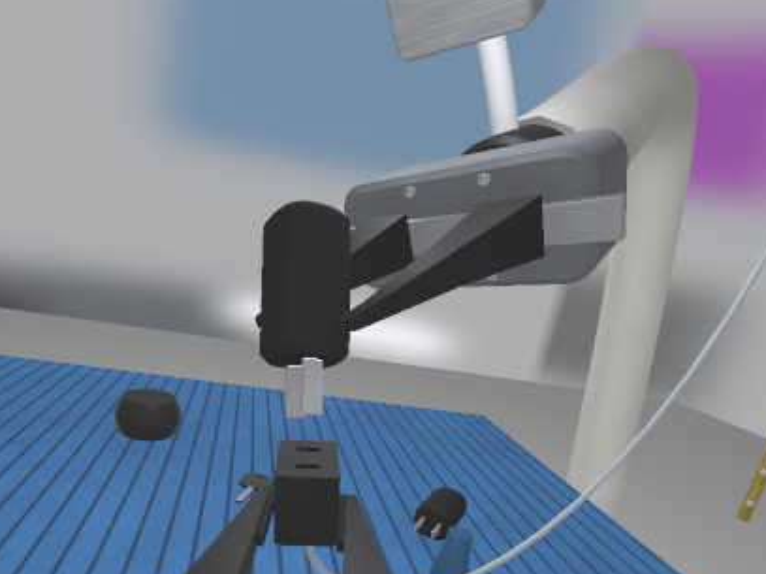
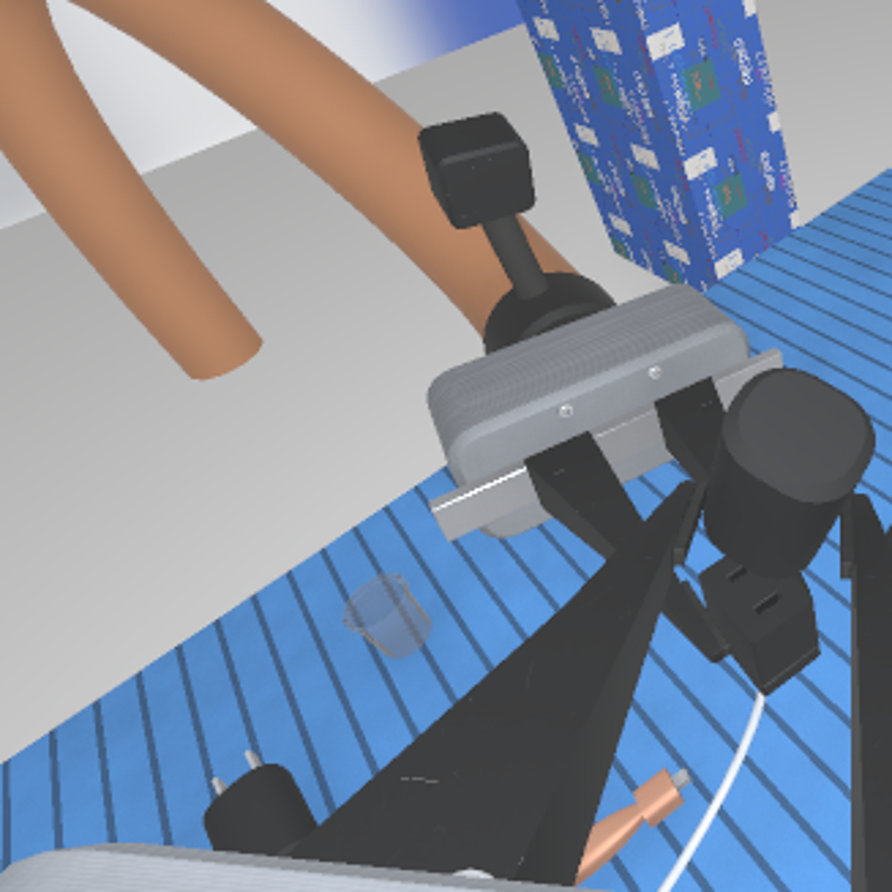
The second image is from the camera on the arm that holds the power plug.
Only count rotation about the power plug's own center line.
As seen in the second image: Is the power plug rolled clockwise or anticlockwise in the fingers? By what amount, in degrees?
24° clockwise

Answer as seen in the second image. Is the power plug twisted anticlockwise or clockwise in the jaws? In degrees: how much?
24° clockwise

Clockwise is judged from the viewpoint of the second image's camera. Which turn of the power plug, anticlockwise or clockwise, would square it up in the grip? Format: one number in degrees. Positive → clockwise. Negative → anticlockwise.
-24

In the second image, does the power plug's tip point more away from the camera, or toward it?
away
